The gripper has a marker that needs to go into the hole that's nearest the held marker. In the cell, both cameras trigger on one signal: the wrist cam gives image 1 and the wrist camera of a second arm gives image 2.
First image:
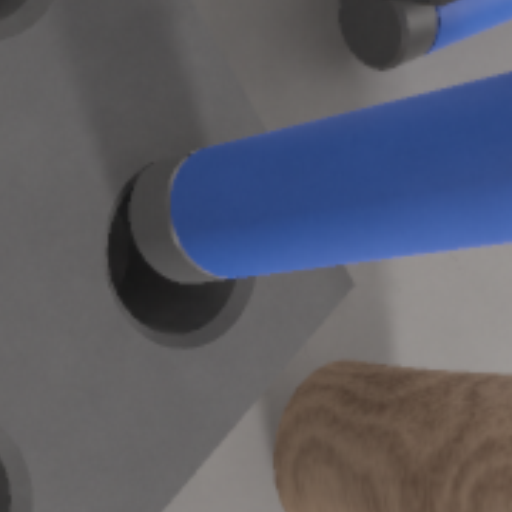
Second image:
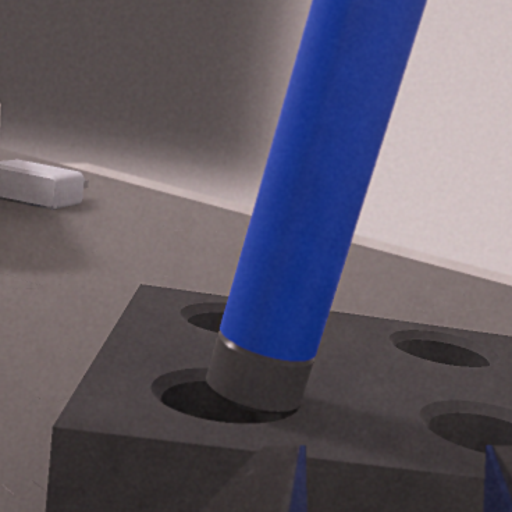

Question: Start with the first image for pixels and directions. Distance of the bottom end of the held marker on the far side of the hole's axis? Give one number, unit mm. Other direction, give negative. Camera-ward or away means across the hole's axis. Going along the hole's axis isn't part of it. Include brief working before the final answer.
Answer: The first image: leading end at [181, 220], hole at [185, 254]
The second image: leading end at [252, 394], hole at [226, 393]
Let g be the gap along the axis, d the offset away from the first image's camera, and s the offset downward in the first image
s ≈ -4.4 mm
In the first image it looks -0.6 mm out along the axis: 0.62 g + 0.79 d + 0.02 s = -0.6
In the second image it looks 0.5 mm out along the axis: 0.93 g - 0.27 d + 0.23 s = 0.5
Solving: g = 1.2 mm, d = -1.6 mm
Answer: -1.6
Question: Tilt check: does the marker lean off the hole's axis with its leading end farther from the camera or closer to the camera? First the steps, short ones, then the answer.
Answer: If it were straight, the marker would be seen about 38° from end-on
It's seen about 35° from end-on
Its back end leans 38 - 35 = 3° closer to the camera, so its leading end points farther from the camera
Answer: farther
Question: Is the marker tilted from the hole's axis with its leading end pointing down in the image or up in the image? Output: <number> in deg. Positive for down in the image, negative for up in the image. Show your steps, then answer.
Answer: Leading end at [181, 220]
50 mm back along its center line: [451, 170]
If it were straight, that would be at [474, 226]
The difference has a component of 54.7 px up in the image
At about 9.45 px/mm, that's 54.7 / 9.45 = 5.8 mm
Its back end leans asin(5.8 / 50) = 7° that way, so its leading end points down in the image
Answer: 7
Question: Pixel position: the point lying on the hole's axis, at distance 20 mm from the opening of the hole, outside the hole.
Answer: [287, 258]
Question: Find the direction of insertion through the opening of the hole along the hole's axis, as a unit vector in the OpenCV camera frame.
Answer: [-0.80, -0.11, 0.60]
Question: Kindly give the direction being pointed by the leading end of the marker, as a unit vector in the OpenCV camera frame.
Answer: [-0.75, 0.00, 0.66]
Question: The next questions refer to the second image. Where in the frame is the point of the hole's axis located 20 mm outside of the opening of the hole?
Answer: [242, 282]
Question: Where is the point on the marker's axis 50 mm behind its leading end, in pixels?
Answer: [337, 107]
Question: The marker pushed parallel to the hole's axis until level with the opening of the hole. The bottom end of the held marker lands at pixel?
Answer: [251, 400]
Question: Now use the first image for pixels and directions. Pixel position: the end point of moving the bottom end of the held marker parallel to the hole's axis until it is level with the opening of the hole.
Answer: [175, 220]
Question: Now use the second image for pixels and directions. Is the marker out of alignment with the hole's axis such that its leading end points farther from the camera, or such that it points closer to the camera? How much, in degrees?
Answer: farther, 1 degree
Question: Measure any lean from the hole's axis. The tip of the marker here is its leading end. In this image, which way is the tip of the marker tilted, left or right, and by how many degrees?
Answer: Left, 8 degrees
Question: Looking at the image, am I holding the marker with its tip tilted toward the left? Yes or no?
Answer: Yes
